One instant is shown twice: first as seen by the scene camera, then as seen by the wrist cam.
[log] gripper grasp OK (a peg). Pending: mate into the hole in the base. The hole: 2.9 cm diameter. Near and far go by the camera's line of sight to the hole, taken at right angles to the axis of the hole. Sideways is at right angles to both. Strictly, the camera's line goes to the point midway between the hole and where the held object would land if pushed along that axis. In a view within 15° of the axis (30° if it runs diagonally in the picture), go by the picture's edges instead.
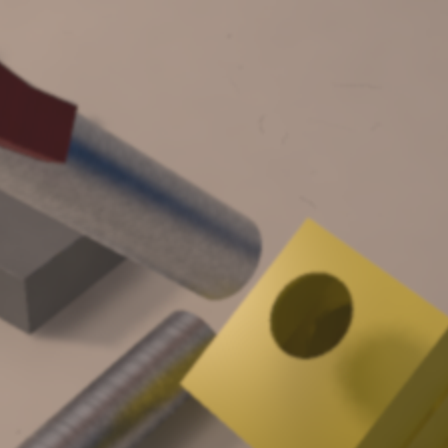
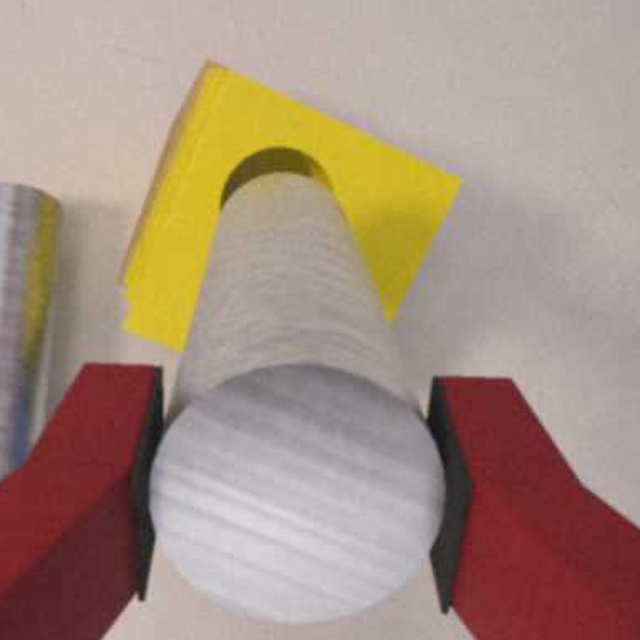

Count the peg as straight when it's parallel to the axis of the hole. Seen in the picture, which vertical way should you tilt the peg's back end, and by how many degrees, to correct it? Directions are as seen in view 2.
Up, 2°
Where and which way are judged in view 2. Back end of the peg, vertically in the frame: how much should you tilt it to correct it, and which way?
2°, up
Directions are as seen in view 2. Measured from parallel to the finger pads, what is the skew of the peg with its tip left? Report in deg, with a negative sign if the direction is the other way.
0
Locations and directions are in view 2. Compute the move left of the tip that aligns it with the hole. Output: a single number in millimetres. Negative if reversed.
-6.7
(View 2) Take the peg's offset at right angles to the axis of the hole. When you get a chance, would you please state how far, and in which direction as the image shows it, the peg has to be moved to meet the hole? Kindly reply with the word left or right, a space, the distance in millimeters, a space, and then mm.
right 6.7 mm
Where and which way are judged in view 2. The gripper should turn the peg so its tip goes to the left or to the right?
So the tip goes to the left.
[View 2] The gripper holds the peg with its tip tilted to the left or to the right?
The tip is tilted to the right.
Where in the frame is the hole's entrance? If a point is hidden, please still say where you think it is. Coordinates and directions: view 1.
(310, 315)
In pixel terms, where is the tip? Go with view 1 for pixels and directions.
(224, 256)
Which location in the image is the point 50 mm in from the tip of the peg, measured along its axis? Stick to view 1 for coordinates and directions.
(113, 193)
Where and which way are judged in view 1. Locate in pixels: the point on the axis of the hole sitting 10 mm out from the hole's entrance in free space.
(297, 304)
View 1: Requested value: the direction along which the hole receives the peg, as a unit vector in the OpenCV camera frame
[0.50, 0.39, 0.77]
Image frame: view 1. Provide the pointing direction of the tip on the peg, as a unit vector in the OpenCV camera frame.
[0.63, 0.37, 0.68]
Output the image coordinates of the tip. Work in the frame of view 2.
(282, 242)
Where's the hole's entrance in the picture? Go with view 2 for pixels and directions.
(278, 206)
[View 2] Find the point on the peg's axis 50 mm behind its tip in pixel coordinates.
(286, 322)
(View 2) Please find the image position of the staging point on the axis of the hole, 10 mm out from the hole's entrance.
(285, 213)
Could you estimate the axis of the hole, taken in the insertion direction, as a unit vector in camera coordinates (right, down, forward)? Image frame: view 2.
[-0.13, -0.33, 0.93]
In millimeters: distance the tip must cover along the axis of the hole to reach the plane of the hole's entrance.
46.8 mm
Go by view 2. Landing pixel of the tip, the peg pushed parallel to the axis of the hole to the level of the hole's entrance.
(251, 204)
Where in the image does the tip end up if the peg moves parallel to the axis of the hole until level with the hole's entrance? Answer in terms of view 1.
(292, 310)
